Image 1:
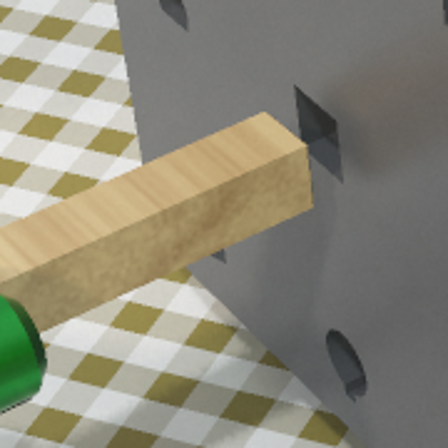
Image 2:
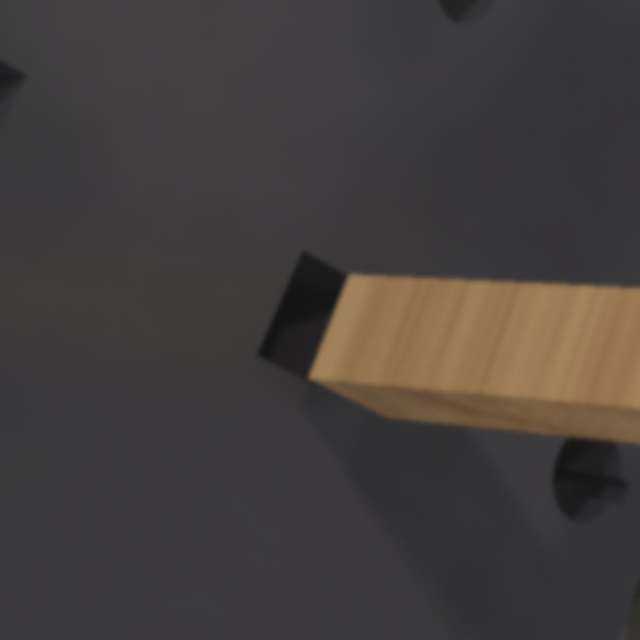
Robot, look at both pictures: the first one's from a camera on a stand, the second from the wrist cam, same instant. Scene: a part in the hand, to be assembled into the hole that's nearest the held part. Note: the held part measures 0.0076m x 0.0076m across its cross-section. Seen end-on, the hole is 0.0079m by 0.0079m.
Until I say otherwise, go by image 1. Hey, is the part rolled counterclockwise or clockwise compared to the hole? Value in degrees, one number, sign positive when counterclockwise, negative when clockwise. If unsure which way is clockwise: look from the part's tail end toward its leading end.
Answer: +1
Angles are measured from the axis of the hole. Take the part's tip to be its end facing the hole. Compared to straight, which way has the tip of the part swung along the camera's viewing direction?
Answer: Away from the camera
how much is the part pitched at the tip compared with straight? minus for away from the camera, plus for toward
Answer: -2°
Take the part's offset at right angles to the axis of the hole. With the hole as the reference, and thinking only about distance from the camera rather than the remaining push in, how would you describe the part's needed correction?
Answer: Closer to the camera
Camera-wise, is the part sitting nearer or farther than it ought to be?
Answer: farther
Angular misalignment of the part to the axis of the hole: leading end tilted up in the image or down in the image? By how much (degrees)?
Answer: 0°
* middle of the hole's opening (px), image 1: (318, 134)
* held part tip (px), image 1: (291, 158)
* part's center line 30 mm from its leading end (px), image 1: (27, 277)
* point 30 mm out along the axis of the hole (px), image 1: (53, 254)
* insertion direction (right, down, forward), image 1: [0.81, -0.41, 0.43]
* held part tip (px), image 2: (365, 346)
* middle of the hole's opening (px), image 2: (320, 324)
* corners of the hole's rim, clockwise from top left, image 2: (302, 249), (381, 295), (338, 398), (256, 355)
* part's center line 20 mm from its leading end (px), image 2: (575, 362)
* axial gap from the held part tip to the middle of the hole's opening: 3.0 mm
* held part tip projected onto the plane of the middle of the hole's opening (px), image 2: (336, 343)
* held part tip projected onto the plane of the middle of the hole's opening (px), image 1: (317, 146)
